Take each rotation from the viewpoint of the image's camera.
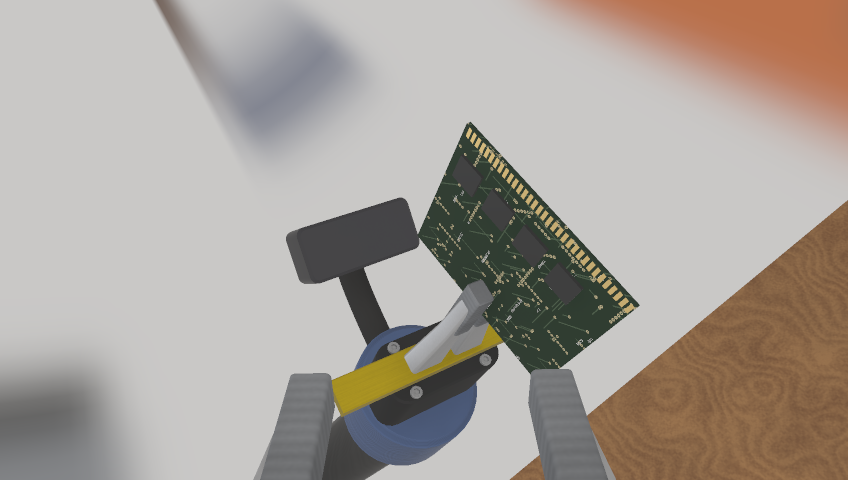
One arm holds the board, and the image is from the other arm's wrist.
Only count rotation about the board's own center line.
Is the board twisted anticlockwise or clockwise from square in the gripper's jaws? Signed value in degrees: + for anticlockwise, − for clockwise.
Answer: +9.8
